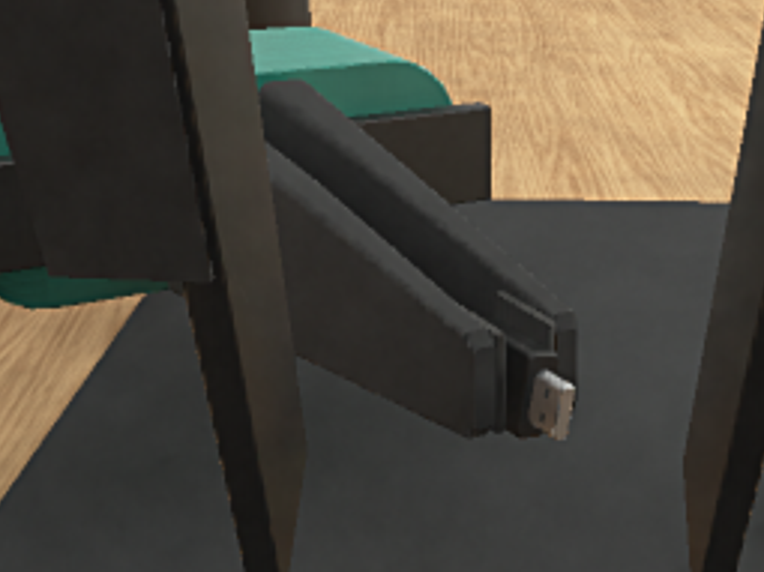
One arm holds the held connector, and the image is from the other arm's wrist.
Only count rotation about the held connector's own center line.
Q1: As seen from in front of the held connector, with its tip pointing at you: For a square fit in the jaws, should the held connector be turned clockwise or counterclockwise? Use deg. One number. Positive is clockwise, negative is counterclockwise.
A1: -12

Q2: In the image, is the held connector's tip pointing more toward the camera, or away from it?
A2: toward
